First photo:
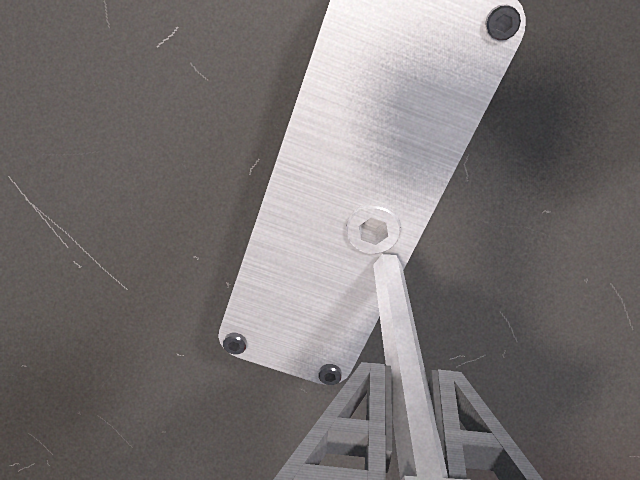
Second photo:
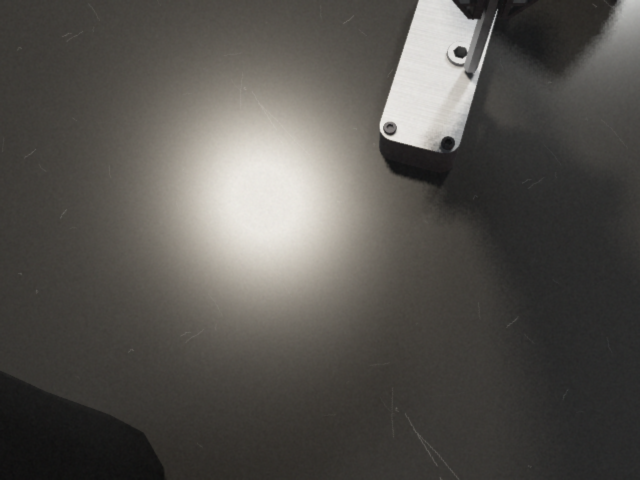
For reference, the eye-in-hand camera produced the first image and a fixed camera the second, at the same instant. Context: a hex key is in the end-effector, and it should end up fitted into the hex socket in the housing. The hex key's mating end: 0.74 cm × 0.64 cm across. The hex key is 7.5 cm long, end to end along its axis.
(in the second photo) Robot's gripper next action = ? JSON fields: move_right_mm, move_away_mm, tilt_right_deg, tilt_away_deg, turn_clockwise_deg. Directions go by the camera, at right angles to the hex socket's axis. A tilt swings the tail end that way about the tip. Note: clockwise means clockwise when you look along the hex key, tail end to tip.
{"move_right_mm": -6.5, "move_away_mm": 7.8, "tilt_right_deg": -2, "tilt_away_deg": -4, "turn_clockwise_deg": 16}
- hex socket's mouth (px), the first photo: [373, 231]
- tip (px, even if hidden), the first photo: [387, 264]
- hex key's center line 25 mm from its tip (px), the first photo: [397, 320]
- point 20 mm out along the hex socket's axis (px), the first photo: [373, 275]
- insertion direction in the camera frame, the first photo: [0.08, -0.49, 0.87]
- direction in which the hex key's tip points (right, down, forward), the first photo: [0.02, -0.44, 0.90]
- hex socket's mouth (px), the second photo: [460, 52]
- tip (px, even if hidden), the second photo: [470, 67]
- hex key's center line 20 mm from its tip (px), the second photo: [478, 43]
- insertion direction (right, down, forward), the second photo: [0.06, 0.31, 0.95]
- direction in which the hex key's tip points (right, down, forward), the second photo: [0.00, 0.37, 0.93]
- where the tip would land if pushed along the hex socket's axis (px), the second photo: [470, 68]
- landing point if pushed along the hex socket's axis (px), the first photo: [387, 264]
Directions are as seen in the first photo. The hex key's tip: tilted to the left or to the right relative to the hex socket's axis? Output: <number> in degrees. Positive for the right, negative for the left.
-4
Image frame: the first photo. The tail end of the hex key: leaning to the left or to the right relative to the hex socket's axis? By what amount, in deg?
4° right
